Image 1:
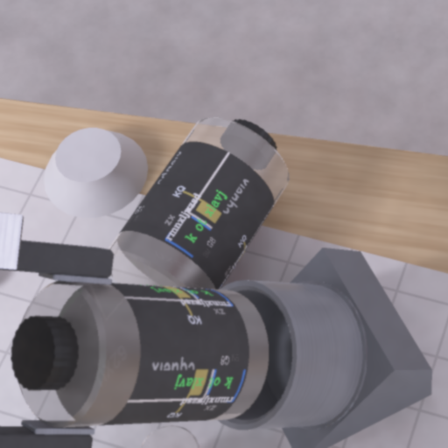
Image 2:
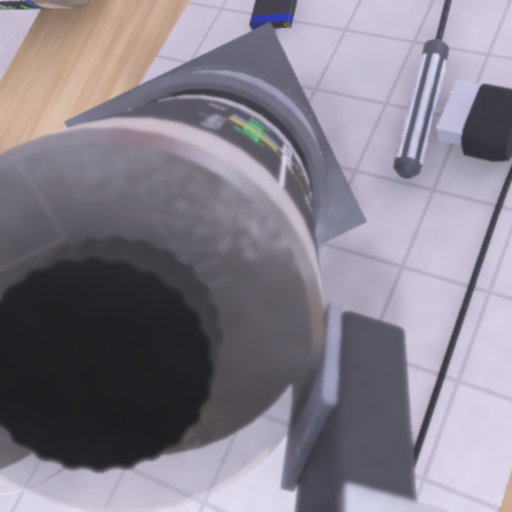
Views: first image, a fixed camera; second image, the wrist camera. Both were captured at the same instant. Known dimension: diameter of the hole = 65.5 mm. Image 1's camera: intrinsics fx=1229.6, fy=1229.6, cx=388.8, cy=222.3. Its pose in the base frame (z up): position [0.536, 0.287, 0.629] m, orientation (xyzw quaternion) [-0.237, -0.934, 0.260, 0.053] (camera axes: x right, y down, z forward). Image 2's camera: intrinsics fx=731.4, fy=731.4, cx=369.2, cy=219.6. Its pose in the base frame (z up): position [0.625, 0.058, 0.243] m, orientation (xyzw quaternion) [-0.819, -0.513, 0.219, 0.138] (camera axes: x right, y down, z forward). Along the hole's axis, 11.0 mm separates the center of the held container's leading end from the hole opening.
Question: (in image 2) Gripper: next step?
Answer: It's lined up and straight, so guide it straight in.
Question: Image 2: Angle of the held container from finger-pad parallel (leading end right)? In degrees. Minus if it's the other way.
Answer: 0
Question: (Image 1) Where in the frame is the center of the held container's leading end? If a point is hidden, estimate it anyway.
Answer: [225, 354]
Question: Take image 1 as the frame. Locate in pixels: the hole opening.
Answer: [242, 354]
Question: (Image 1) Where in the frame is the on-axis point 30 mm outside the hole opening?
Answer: [197, 354]
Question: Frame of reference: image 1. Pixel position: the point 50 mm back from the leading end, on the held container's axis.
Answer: [146, 353]
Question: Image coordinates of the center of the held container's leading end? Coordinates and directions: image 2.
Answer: [200, 207]
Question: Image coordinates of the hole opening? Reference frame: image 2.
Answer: [205, 198]
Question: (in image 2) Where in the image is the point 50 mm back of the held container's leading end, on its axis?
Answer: [171, 252]
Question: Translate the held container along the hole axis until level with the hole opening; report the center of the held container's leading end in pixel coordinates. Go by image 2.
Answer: [204, 200]
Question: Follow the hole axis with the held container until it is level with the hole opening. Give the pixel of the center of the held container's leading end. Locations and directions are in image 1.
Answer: [241, 354]
